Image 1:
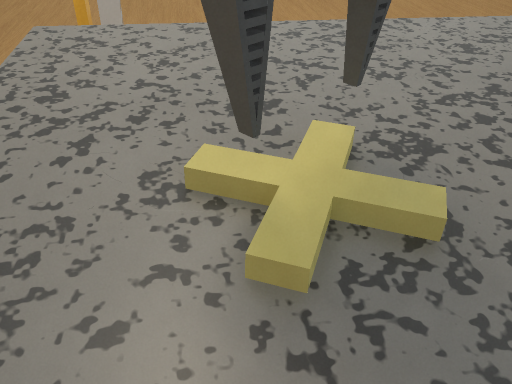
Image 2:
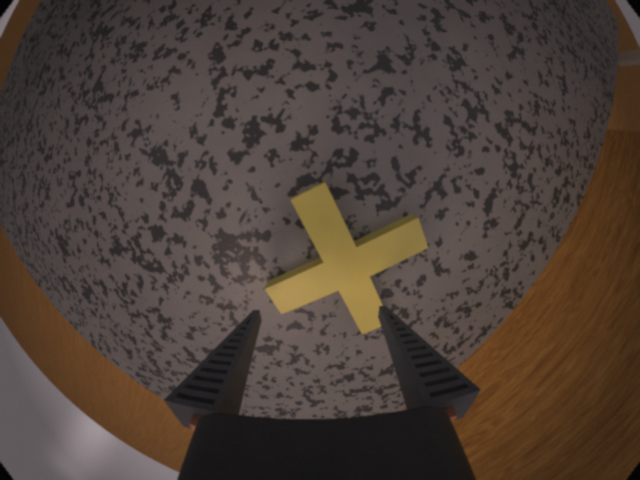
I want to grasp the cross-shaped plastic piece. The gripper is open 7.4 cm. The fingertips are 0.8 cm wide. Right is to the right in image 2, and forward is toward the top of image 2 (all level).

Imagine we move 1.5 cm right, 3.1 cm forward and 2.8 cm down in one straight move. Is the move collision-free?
No
